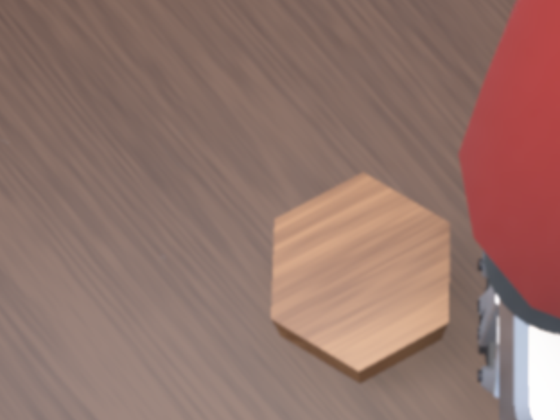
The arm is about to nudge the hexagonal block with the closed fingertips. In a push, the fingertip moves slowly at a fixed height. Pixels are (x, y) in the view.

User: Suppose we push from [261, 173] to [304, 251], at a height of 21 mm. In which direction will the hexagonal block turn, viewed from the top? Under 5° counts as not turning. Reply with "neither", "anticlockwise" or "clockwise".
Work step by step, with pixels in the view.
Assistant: In the view, it goes mostly down.
The center of mass is at [361, 281].
The push's line passes left of the center of mass.
Pushing down, left of the center of mass, turns it counterclockwise.
Answer: anticlockwise
